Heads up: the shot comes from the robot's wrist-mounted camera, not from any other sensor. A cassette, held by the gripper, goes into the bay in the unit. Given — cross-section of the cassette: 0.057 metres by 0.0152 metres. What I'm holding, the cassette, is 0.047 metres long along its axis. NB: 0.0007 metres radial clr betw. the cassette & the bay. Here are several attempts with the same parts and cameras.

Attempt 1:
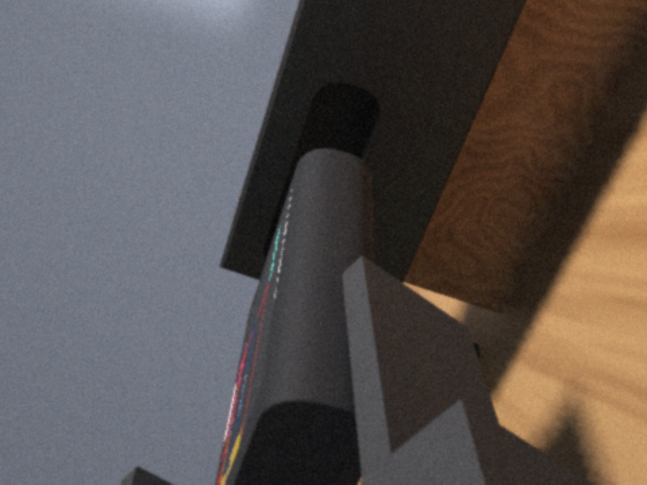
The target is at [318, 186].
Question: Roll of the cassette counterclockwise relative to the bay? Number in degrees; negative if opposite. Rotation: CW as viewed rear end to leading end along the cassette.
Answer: 1

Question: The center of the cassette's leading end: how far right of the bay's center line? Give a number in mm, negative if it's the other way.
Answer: -0.7

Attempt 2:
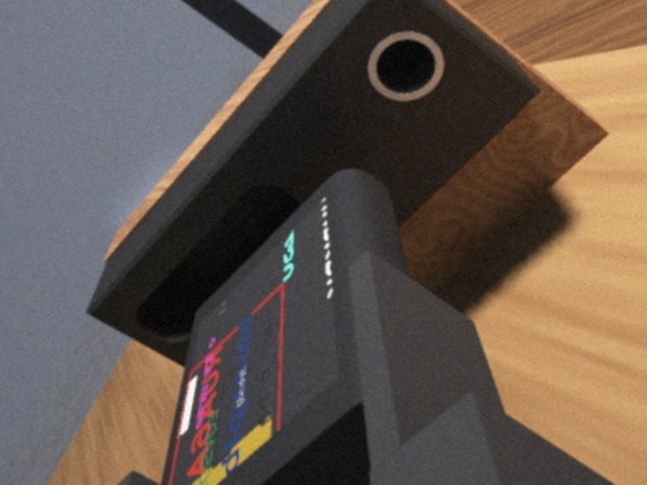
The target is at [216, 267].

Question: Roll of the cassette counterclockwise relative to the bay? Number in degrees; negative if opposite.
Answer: -1

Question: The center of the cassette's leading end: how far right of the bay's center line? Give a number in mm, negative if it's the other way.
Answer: 16.8
